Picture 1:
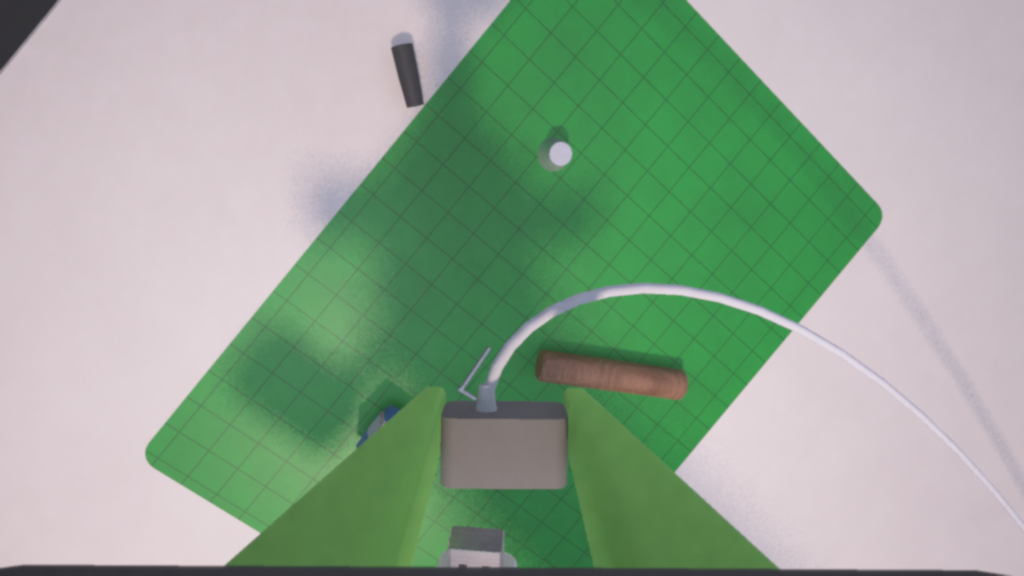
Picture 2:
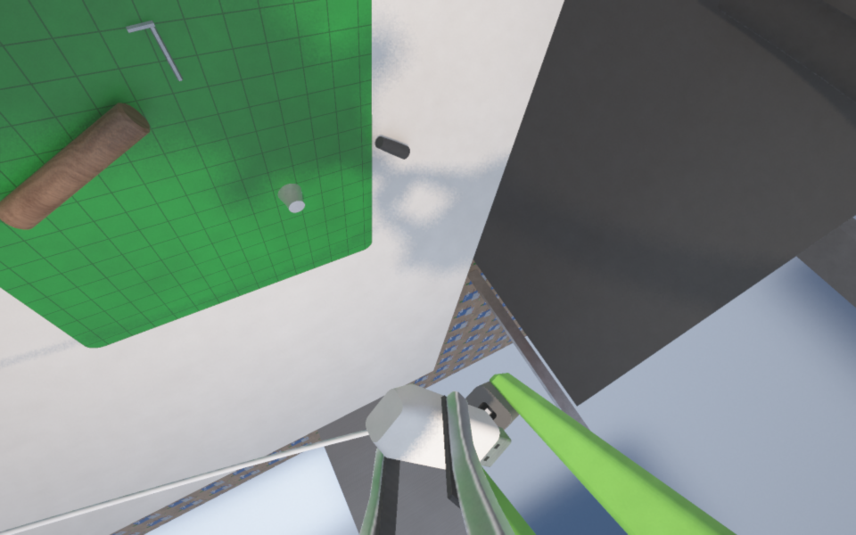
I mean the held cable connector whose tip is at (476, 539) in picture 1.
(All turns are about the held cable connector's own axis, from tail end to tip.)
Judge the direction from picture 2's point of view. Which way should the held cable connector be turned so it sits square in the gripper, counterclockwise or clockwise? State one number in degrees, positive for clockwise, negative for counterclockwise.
13
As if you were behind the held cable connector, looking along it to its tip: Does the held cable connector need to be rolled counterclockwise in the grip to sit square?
no
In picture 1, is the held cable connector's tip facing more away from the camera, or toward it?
toward
